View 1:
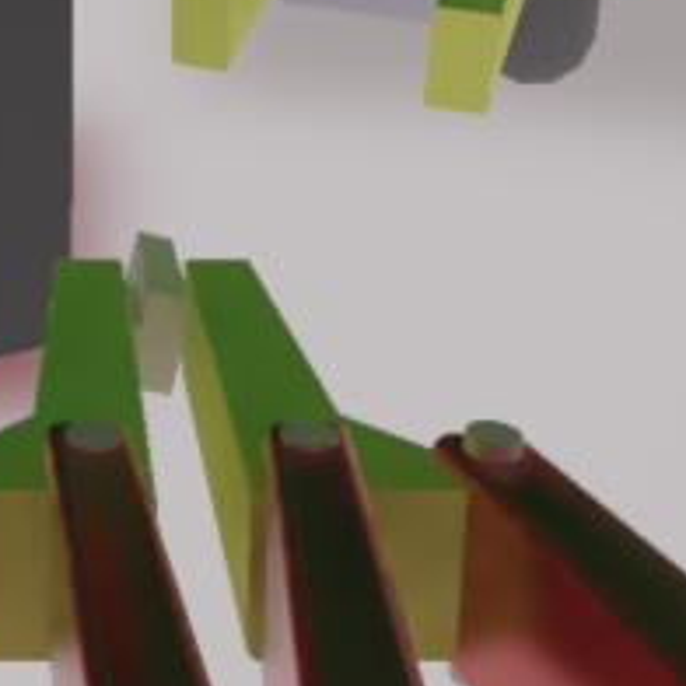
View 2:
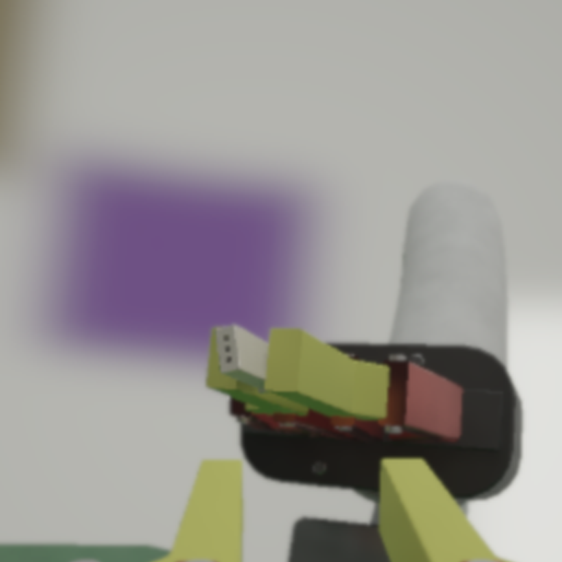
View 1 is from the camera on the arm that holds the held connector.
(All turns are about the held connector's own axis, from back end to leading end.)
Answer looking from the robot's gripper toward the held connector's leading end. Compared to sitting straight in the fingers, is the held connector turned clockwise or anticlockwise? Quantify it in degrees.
Clockwise, 14°
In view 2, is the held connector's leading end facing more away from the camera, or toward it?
Toward
